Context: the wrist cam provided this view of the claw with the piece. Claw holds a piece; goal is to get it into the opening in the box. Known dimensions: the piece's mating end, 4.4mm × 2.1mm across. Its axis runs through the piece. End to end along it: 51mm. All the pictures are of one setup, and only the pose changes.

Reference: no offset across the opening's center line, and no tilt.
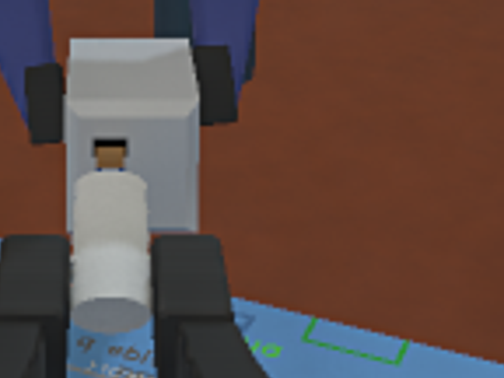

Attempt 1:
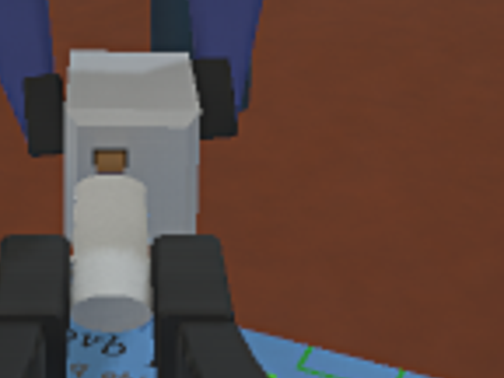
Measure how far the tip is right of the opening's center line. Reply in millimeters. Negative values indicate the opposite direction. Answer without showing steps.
0
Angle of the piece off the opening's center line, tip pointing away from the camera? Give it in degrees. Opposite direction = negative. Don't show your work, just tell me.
0
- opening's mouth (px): (109, 157)
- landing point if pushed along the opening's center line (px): (110, 157)

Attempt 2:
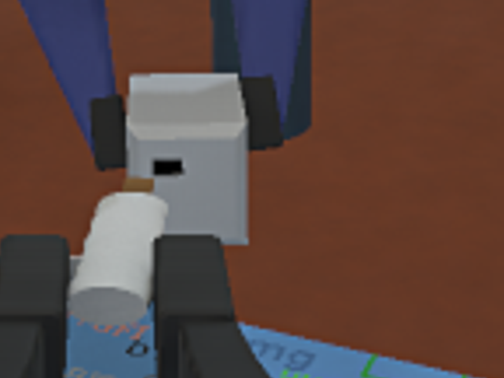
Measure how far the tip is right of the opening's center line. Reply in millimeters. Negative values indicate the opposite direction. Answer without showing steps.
-5
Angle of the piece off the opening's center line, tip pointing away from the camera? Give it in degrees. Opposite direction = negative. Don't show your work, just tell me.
+4
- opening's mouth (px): (167, 167)
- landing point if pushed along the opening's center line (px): (142, 134)
